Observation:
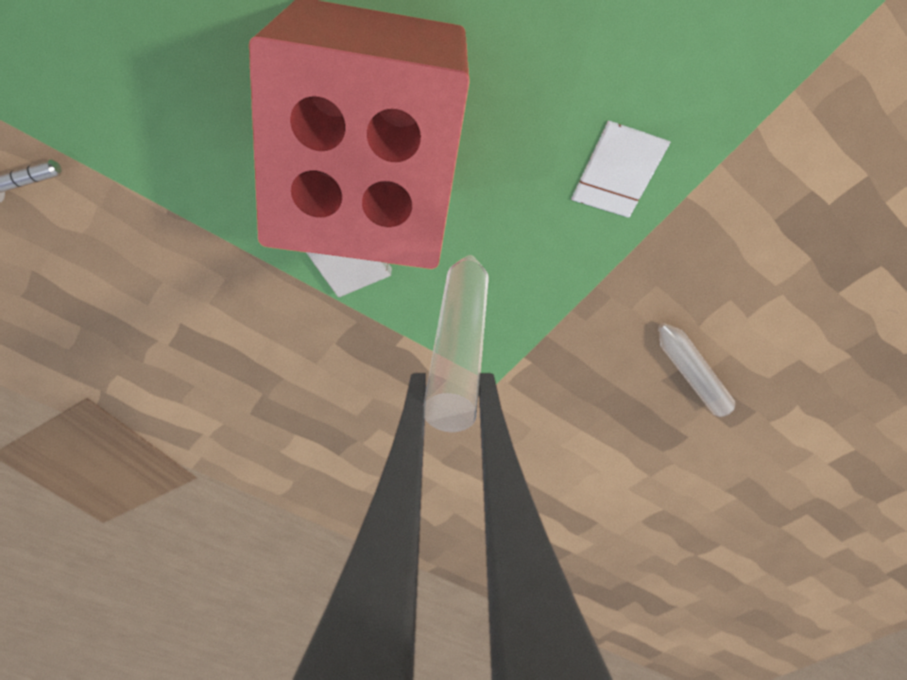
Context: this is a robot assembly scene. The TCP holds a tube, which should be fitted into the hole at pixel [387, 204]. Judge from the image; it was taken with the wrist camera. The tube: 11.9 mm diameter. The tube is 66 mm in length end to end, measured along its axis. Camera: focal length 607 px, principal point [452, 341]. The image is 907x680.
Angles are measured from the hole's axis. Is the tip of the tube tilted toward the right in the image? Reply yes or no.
yes
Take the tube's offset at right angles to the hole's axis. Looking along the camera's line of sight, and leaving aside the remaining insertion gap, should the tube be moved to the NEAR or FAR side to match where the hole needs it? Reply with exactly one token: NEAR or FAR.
NEAR
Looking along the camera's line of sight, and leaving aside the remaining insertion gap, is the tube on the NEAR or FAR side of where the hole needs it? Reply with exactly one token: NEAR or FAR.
FAR
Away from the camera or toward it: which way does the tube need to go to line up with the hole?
toward
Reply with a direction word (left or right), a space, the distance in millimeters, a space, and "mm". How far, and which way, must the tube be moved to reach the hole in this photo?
left 26.0 mm
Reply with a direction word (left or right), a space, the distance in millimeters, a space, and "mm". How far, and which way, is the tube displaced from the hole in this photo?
right 26.0 mm
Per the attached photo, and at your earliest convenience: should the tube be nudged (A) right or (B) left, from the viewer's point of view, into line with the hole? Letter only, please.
B
